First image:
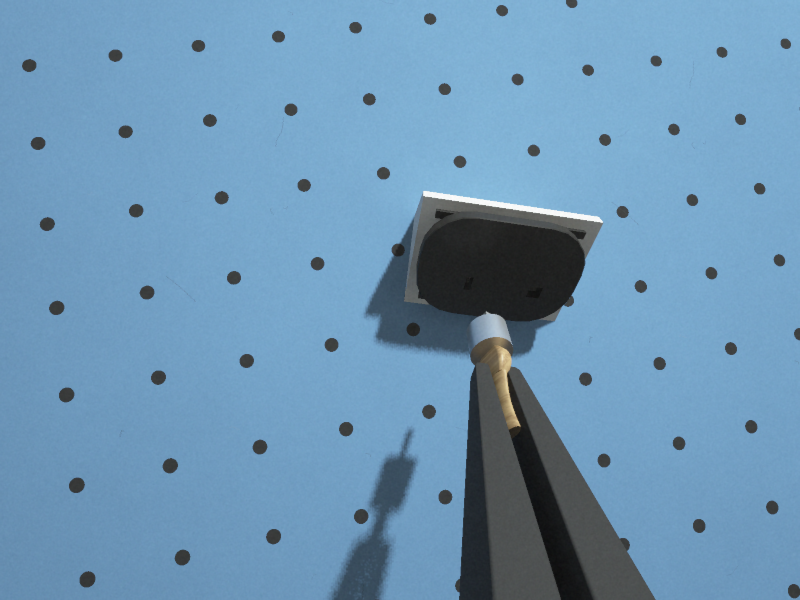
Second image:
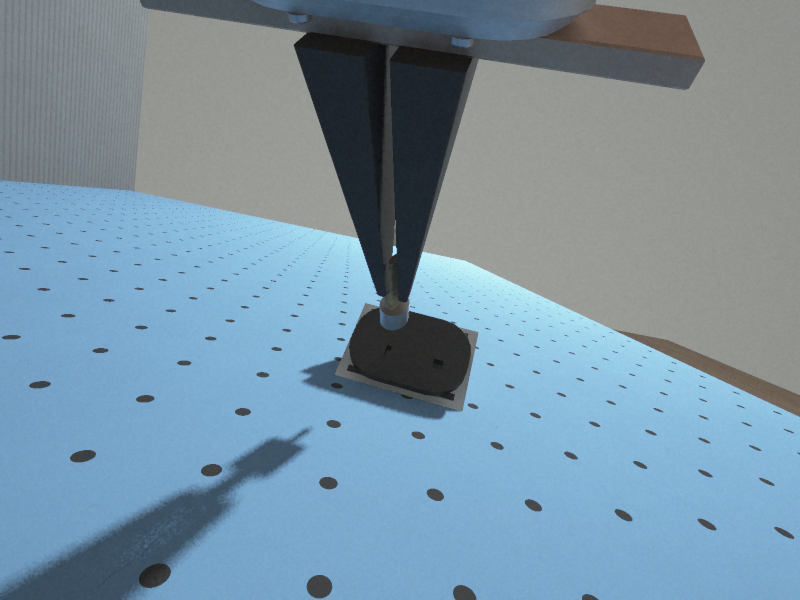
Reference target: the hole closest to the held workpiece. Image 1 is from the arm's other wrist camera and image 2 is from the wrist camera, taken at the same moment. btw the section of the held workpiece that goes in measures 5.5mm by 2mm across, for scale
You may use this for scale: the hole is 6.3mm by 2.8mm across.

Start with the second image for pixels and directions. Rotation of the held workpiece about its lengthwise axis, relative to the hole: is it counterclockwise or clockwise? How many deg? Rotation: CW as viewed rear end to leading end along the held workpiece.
Clockwise, 22 deg
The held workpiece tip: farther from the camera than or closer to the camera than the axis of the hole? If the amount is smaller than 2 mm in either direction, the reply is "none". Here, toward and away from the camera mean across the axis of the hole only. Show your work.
The second image: leading end at (393, 326), hole at (387, 350)
The first image: leading end at (483, 317), hole at (468, 283)
Let g be the gap along the axis, d the offset away from the second image's camera, and s the offset to the right in the second image
s ≈ 2.9 mm
In the second image it looks 12.0 mm out along the axis: 0.48 g + 0.87 d - 0.01 s = 12.0
In the first image it looks 13.0 mm out along the axis: 0.58 g - 0.81 d + 0.09 s = 13.0
Solving: g = 23.3 mm, d = 1.0 mm
Answer: none
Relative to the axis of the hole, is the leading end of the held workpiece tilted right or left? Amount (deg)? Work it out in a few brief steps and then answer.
Leading end at (393, 326)
30 mm back along its center line: (395, 288)
If it were straight, that would be at (395, 289)
The difference has a component of 0.0 px right
At about 2.3 px/mm, that's 0.0 / 2.3 = 0.0 mm
Its rear end leans asin(0.0 / 30) = 0° that way
Answer: 0 deg
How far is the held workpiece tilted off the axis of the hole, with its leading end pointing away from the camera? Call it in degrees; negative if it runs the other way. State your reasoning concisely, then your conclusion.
If it were straight, the held workpiece would be seen about 32° from end-on
It's seen about 33° from end-on
Its rear end leans 33 - 32 = 1° farther from the camera, so its leading end points closer to the camera
Answer: -1
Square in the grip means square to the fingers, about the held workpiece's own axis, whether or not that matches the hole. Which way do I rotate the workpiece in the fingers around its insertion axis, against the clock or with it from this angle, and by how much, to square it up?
Against the clock, 22°
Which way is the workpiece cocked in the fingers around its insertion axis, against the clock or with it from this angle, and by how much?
With the clock, 22°
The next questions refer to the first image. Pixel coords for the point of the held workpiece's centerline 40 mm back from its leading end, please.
(503, 406)
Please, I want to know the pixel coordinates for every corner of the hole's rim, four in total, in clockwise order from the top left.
(466, 276), (473, 277), (469, 290), (463, 289)
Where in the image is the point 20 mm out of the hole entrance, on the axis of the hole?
(474, 314)
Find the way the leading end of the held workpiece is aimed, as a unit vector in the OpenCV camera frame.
[0.03, -0.59, 0.81]
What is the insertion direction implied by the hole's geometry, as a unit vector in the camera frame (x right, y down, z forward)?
[0.03, -0.60, 0.80]
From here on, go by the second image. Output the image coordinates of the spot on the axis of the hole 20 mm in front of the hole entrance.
(387, 331)
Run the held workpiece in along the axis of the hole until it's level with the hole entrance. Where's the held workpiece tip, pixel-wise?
(393, 349)
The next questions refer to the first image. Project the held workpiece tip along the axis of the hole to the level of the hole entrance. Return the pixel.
(475, 281)
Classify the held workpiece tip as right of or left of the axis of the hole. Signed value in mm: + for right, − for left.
3.0
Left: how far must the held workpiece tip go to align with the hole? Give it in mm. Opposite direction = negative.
3.0
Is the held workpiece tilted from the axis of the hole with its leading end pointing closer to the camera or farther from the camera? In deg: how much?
Farther, 1 deg
